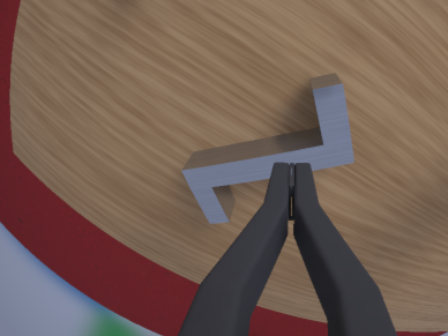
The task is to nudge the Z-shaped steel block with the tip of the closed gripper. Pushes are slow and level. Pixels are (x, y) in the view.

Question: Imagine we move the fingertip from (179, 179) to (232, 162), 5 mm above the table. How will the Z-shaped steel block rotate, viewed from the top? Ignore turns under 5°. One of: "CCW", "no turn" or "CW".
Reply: no turn

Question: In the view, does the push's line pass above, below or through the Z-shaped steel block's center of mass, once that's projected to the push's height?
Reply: Through it

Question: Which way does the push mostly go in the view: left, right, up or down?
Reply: right
